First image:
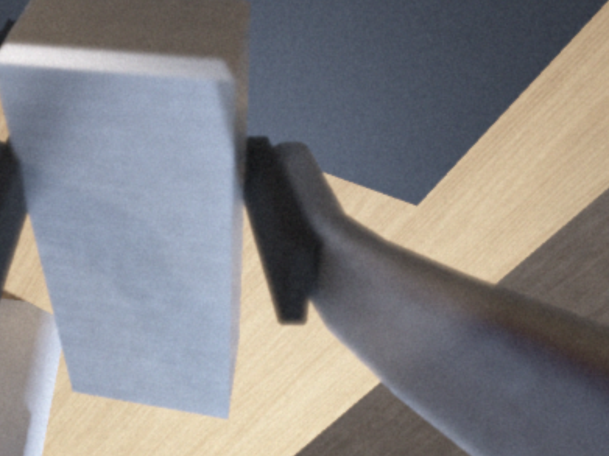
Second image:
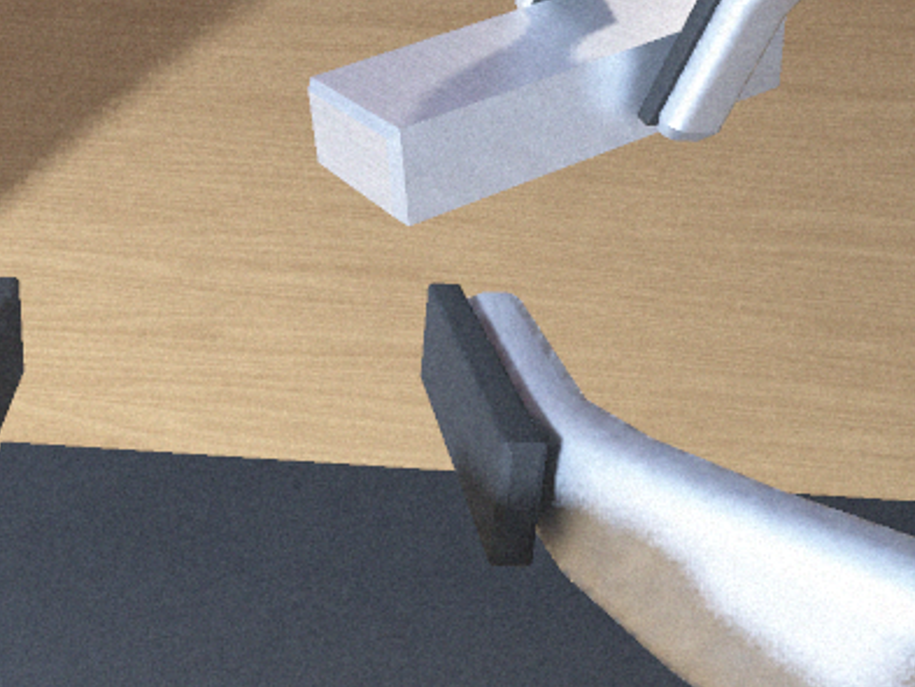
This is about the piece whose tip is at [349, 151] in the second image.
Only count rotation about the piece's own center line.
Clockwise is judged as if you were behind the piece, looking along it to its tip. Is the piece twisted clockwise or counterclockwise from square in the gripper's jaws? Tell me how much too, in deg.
clockwise, 12°
